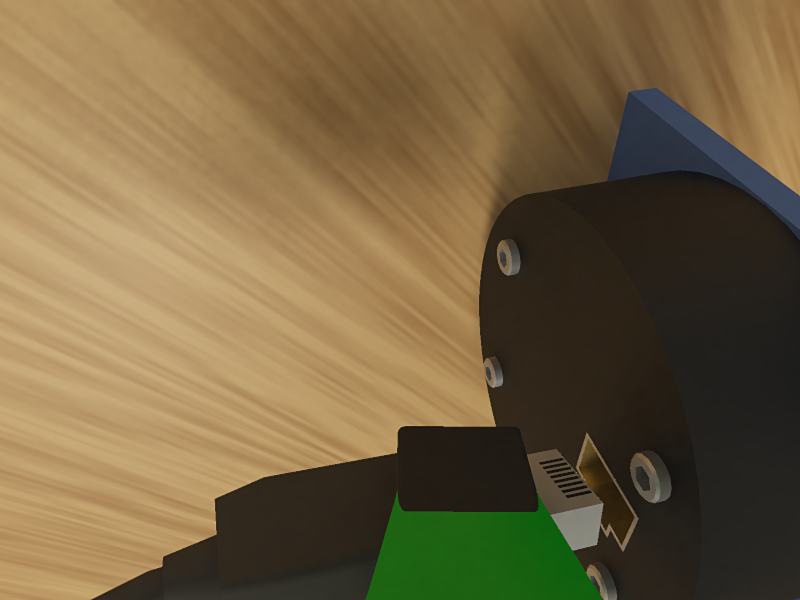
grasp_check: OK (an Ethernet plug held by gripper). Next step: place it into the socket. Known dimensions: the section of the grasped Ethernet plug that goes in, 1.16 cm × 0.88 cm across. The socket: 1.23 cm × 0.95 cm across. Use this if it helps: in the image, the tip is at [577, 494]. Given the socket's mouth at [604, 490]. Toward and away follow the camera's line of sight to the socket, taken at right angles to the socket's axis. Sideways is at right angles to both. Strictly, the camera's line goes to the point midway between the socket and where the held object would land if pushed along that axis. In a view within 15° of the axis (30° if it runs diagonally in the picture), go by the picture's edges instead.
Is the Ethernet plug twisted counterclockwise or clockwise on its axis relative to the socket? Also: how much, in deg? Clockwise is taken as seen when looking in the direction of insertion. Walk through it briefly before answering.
Across its tip, its midline runs from [573, 520] to [580, 467]
Matched to the socket, that would run from [568, 512] to [586, 475]
So it's rolled about 18° counterclockwise
Answer: counterclockwise, 18°
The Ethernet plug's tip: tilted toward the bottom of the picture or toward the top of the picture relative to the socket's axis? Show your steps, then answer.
Tip at [577, 494]
30 mm back along its center line: [356, 542]
If it were straight, that would be at [355, 553]
The difference has a component of 10.5 px toward the top of the picture
At about 8.68 px/mm, that's 10.5 / 8.68 = 1.2 mm
Its back end leans asin(1.2 / 30) = 2° that way, so its tip points toward the bottom of the picture
Answer: down
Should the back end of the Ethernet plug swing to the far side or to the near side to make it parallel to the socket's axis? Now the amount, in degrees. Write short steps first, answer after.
If it were straight, the Ethernet plug would be seen about 68° from end-on
It's seen about 63° from end-on
Its back end leans 68 - 63 = 5° to the near side, so its tip points to the far side
Answer: far side, 5°
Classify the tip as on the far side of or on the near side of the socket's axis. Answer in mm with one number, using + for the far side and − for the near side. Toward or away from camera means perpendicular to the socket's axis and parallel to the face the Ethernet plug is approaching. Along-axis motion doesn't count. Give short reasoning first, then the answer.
Tip at [577, 494], socket at [604, 490]
Gap along the axis ≈ 4.2 mm
Pushed straight in, it lands at [605, 486]
Its miss has a component of 2.4 px to the near side
Scale that way ≈ 3.12 px/mm
Offset = 2.4 / 3.12 = 0.8 mm
Answer: -0.8
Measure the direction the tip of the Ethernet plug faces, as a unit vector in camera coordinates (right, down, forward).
[0.96, -0.12, 0.27]
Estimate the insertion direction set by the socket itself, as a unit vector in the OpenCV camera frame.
[0.96, -0.19, 0.20]
